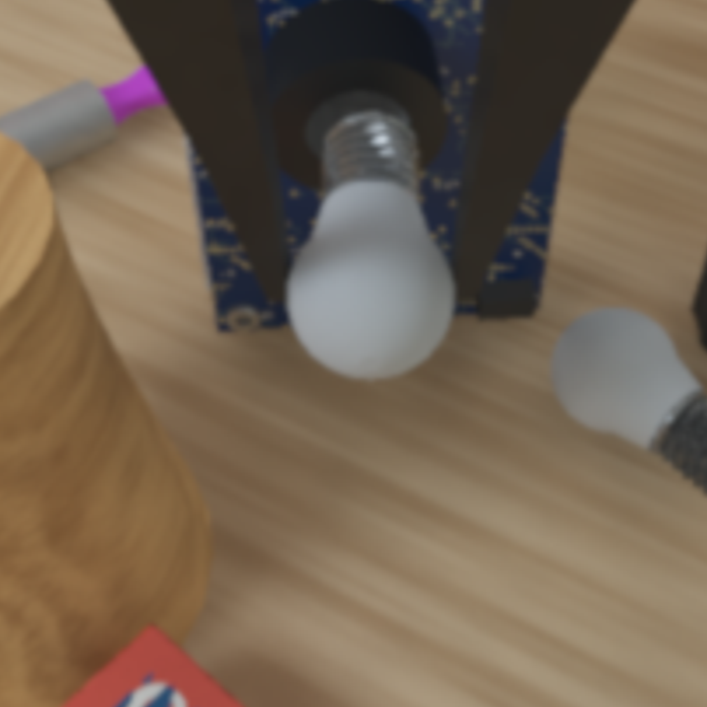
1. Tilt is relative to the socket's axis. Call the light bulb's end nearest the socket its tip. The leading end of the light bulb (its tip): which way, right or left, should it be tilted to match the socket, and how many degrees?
Left, 5°
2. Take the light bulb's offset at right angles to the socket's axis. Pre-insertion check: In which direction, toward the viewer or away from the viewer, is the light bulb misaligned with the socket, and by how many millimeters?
Away from the viewer, 2.0 mm
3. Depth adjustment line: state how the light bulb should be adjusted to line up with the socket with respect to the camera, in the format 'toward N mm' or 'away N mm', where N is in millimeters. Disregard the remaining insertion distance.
toward 2.0 mm
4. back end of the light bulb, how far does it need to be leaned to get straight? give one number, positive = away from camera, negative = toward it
-3°
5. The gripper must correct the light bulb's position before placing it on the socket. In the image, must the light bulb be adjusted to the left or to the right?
To the left
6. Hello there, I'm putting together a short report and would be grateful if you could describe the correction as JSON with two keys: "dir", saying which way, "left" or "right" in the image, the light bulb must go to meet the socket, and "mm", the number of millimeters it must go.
{"dir": "left", "mm": 1.8}
